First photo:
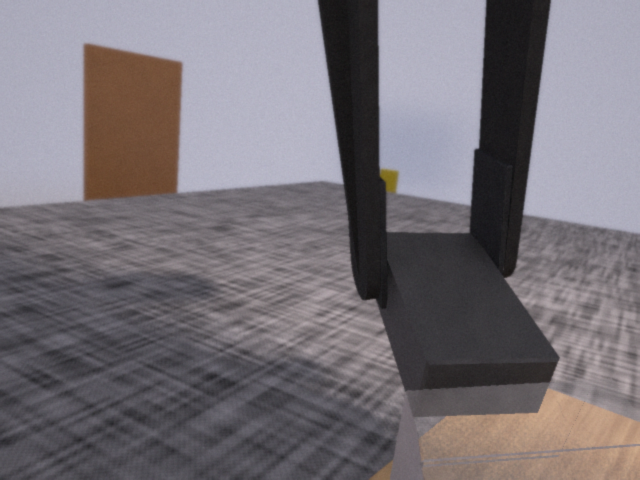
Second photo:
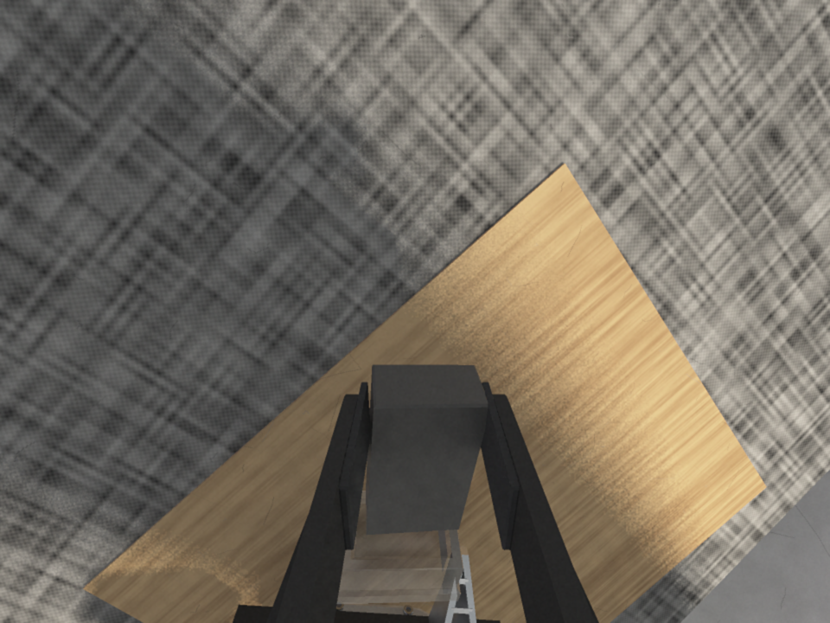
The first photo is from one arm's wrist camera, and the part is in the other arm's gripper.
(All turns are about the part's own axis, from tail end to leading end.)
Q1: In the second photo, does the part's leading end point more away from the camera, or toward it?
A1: away

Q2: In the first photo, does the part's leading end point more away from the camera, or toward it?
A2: toward

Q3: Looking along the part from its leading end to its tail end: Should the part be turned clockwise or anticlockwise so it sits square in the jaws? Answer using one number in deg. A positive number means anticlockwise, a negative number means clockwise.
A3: 7
